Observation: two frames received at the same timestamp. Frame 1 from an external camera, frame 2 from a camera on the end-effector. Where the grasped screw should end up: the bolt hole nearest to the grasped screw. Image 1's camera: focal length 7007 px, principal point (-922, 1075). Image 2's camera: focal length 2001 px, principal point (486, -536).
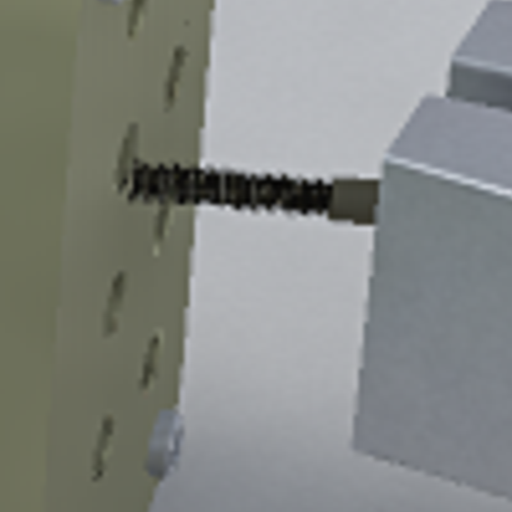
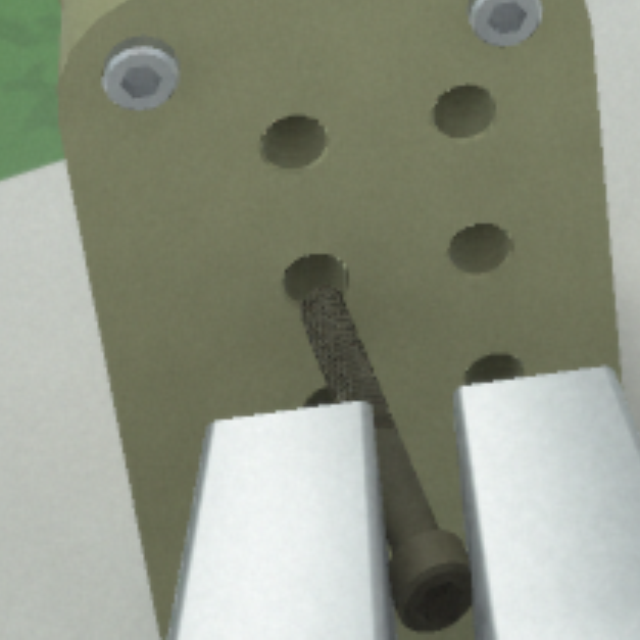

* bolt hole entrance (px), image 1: (126, 158)
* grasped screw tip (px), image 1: (131, 179)
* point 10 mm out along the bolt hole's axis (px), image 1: (279, 188)
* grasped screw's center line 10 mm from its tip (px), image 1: (289, 194)
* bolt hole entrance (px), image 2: (315, 282)
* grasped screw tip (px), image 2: (320, 304)
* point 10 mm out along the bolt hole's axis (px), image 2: (328, 399)
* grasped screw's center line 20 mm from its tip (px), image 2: (417, 545)
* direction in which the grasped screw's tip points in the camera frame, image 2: [-0.34, -0.30, 0.89]
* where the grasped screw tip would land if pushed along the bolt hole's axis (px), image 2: (320, 300)
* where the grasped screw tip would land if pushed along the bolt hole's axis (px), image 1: (125, 178)
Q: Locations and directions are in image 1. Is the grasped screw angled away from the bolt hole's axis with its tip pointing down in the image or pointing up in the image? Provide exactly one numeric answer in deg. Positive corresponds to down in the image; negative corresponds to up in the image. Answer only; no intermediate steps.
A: 5
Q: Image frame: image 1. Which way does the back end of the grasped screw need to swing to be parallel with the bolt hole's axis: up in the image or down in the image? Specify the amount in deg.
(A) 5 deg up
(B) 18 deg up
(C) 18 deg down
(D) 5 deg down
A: D
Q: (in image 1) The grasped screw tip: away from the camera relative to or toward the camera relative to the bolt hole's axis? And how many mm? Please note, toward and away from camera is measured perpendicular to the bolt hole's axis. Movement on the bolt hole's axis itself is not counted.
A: away, 0.9 mm
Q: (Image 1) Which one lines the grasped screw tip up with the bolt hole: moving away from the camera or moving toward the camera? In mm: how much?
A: toward, 0.9 mm
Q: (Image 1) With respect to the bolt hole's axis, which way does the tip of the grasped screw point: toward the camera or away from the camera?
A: toward
